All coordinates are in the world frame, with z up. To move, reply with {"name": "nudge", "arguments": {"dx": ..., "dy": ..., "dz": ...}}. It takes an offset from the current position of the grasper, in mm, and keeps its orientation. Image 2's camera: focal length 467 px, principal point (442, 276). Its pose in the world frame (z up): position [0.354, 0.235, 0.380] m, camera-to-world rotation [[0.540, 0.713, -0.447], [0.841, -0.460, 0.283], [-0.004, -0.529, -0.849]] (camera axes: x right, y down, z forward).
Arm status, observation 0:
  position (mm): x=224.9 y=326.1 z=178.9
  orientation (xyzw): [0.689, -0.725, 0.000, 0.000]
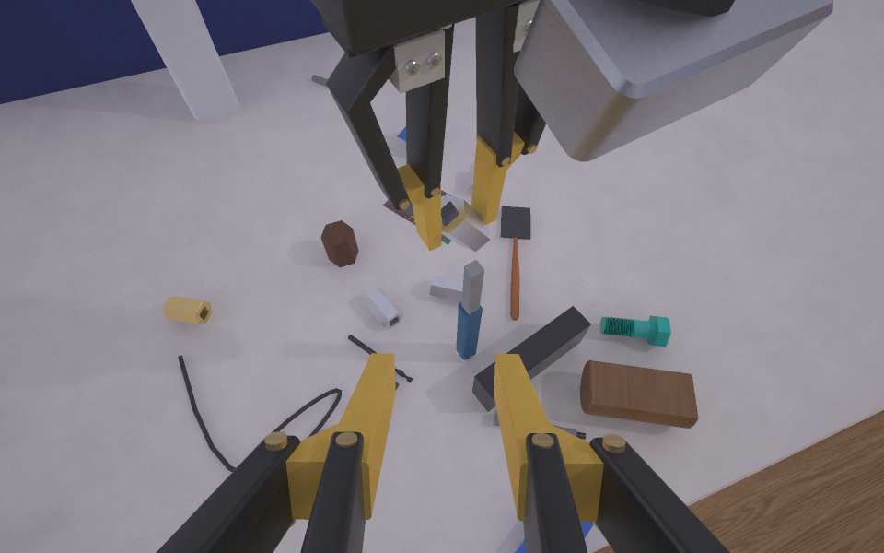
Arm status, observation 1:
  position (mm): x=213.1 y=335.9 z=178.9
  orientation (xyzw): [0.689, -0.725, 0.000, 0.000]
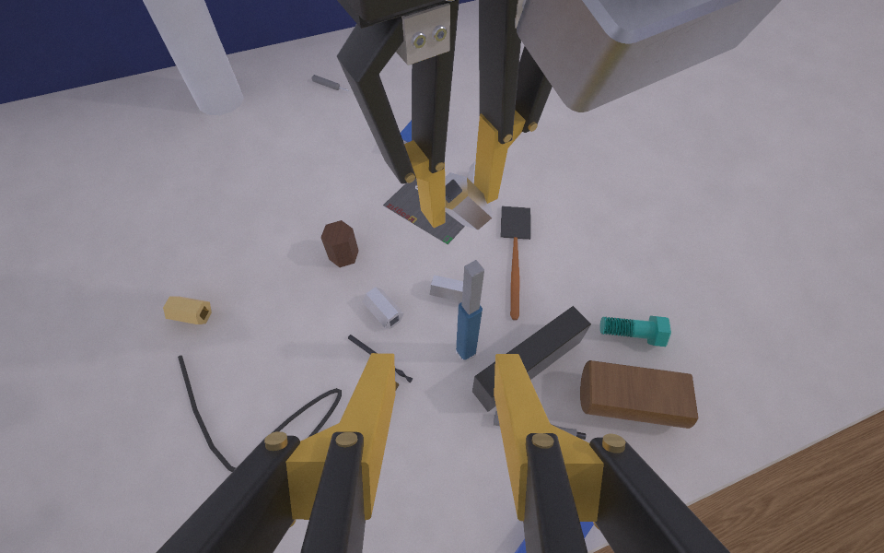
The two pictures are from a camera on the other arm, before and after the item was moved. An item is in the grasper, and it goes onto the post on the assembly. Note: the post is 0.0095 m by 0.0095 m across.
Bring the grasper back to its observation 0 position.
{"name": "nudge", "arguments": {"dx": 11.8, "dy": -9.8, "dz": 0.0}}
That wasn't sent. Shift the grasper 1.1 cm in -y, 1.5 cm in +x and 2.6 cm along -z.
{"name": "nudge", "arguments": {"dx": 15.0, "dy": -11.0, "dz": -26.0}}
